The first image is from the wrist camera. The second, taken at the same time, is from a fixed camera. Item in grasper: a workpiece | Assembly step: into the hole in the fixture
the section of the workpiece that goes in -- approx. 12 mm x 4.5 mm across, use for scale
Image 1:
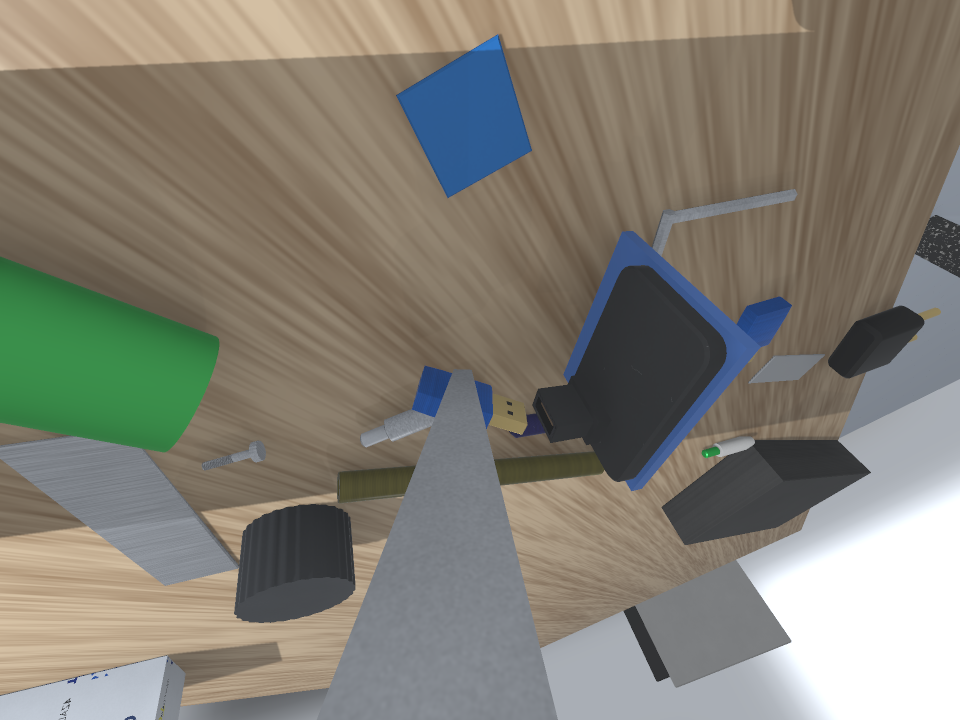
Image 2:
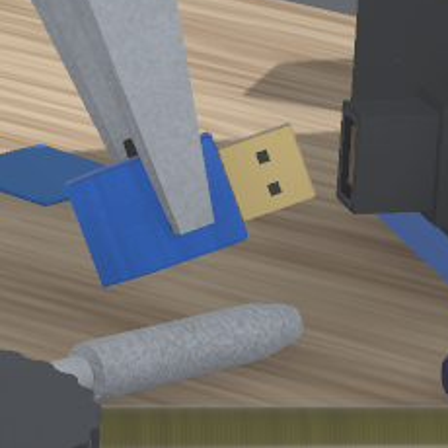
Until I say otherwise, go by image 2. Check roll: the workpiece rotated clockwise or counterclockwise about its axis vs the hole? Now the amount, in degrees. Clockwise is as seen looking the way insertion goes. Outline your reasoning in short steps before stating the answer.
Across its tip, its midline runs from (290, 123) to (315, 194)
Matched to the hole, that would run from (290, 125) to (315, 192)
So it's rolled about 14° counterclockwise
Answer: 14° counterclockwise
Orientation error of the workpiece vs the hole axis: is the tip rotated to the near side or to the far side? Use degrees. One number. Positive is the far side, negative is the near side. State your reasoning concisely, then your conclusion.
If it were straight, the workpiece would be seen about 72° from end-on
It's seen about 90° from end-on
Its back end leans 90 - 72 = 18° to the far side, so its tip points to the near side
Answer: -18
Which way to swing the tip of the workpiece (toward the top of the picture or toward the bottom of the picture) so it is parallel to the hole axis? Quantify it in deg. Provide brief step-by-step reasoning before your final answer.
Tip at (303, 159)
30 mm back along its center line: (118, 223)
If it were straight, that would be at (113, 165)
The difference has a component of 58.4 px toward the bottom of the picture
At about 6.51 px/mm, that's 58.4 / 6.51 = 9.0 mm
Its back end leans asin(9.0 / 30) = 17° that way, so its tip points toward the top of the picture
Answer: 17° down
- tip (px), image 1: (523, 418)
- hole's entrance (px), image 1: (544, 415)
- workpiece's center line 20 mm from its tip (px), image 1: (465, 400)
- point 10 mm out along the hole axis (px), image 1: (516, 419)
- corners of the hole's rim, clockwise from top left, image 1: (538, 395), (554, 426), (549, 435), (535, 405)
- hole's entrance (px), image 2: (348, 157)
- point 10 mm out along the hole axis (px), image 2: (287, 159)
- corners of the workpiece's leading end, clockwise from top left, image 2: (289, 121), (290, 124), (316, 196), (315, 193)
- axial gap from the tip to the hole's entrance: 7.4 mm
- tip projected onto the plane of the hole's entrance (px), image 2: (348, 157)
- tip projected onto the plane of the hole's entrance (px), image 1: (544, 415)
